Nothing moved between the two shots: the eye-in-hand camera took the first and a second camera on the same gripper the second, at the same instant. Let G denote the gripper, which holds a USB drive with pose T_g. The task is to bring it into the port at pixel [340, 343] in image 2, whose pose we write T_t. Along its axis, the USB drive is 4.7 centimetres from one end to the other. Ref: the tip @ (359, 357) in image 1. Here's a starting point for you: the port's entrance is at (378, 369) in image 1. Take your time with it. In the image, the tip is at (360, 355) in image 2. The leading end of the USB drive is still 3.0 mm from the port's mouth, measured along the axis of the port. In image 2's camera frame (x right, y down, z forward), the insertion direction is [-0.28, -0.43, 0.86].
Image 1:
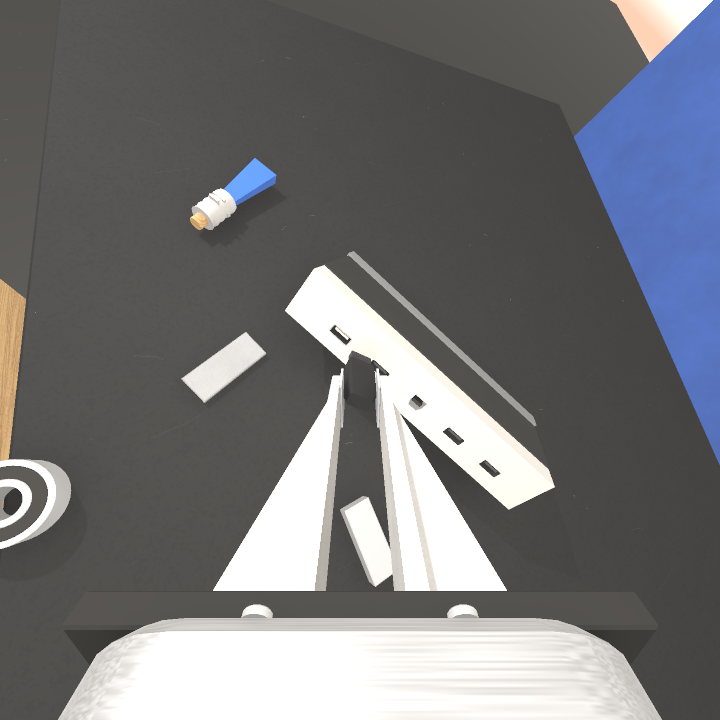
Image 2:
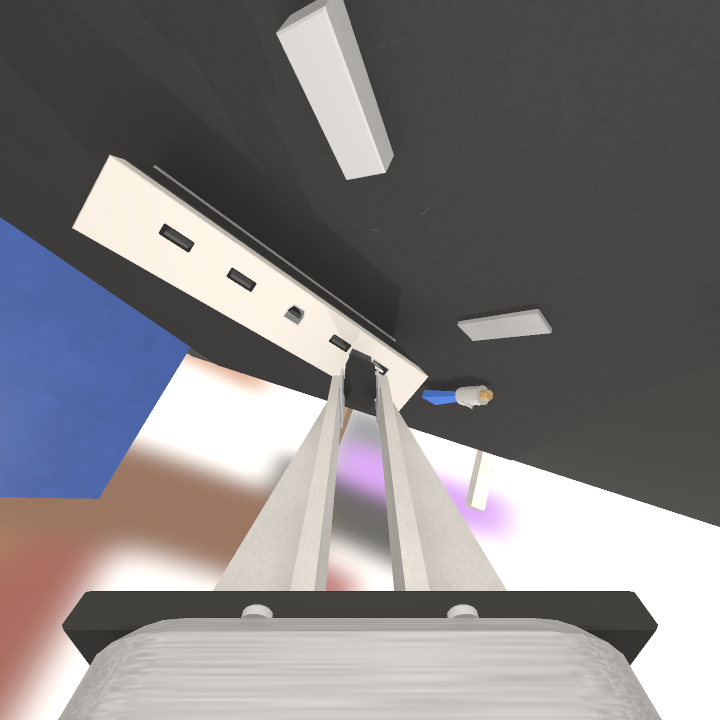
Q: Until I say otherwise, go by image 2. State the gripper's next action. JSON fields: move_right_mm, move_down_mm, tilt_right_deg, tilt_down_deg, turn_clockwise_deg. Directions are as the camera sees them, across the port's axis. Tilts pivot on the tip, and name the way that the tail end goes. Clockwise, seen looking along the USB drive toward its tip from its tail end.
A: {"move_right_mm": -10.6, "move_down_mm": -7.6, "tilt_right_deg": 16, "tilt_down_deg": 1, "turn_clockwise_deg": 13}

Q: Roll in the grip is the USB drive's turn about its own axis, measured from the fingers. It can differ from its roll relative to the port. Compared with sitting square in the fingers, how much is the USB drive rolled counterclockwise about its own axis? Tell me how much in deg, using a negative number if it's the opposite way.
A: -26.2
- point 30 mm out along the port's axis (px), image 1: (365, 395)
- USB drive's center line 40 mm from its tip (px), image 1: (359, 394)
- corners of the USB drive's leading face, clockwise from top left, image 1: (351, 349), (370, 358), (367, 364), (348, 356)
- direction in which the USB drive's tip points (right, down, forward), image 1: [0.00, -0.43, 0.90]
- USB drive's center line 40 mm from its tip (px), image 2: (360, 392)
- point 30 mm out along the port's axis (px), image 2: (354, 367)
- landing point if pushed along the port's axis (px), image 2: (358, 353)
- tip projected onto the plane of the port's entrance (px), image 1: (361, 355)

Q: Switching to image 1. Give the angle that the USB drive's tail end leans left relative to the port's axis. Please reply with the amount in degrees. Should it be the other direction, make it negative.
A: -16.1

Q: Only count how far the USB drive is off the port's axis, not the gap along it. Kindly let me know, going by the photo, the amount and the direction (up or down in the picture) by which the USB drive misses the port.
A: Up, 7.6 mm
